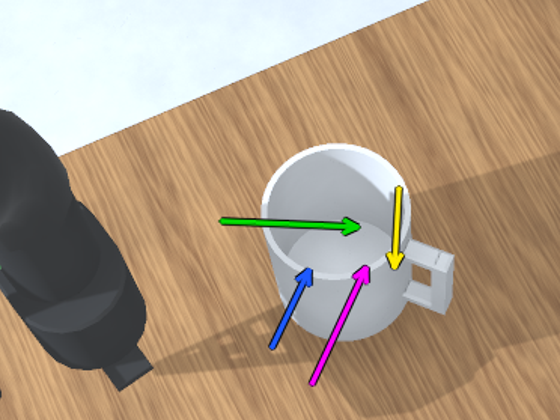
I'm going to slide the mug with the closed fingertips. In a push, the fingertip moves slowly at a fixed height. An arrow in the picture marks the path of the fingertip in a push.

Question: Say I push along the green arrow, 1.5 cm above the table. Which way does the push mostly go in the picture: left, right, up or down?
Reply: right

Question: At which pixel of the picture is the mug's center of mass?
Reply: [350, 254]

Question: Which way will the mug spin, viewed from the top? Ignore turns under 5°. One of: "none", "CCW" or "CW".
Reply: CW
